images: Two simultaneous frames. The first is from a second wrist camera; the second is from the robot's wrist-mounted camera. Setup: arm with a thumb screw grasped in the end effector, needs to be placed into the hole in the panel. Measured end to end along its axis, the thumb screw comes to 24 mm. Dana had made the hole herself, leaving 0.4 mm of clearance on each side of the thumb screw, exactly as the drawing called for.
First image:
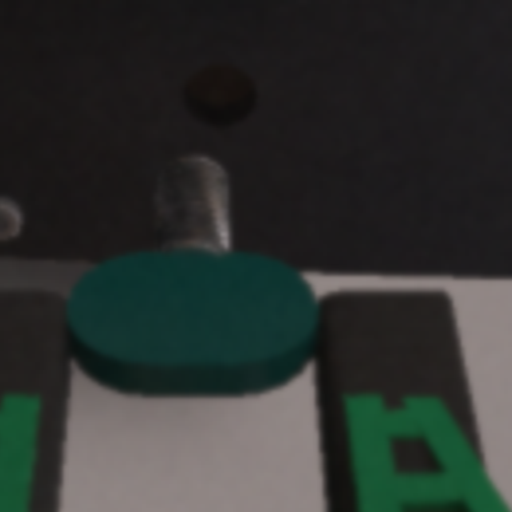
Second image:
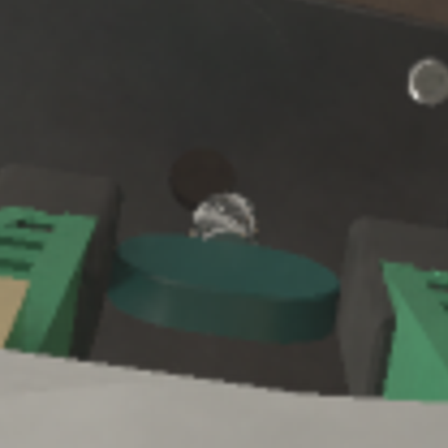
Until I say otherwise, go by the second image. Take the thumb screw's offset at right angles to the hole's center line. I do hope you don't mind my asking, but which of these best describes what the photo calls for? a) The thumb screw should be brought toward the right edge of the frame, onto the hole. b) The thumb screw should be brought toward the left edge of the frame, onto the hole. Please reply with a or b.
b
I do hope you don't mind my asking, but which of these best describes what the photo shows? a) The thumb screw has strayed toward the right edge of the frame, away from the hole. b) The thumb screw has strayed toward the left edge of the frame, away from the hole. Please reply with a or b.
a
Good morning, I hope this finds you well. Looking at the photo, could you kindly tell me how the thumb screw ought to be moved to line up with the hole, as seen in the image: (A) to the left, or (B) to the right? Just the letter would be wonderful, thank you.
A
